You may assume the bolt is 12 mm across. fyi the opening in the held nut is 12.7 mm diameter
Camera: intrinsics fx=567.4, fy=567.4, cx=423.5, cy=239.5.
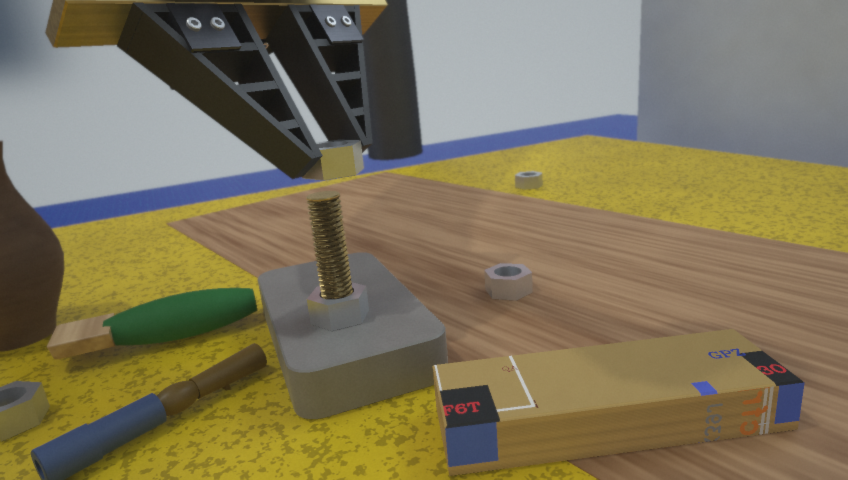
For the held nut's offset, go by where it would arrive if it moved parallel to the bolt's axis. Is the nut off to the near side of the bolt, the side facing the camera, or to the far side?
far
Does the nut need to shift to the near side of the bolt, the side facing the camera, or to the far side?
near
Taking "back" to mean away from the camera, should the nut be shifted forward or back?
forward
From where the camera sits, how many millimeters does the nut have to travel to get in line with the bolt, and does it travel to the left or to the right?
4.6 mm, to the left
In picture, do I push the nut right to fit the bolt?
No
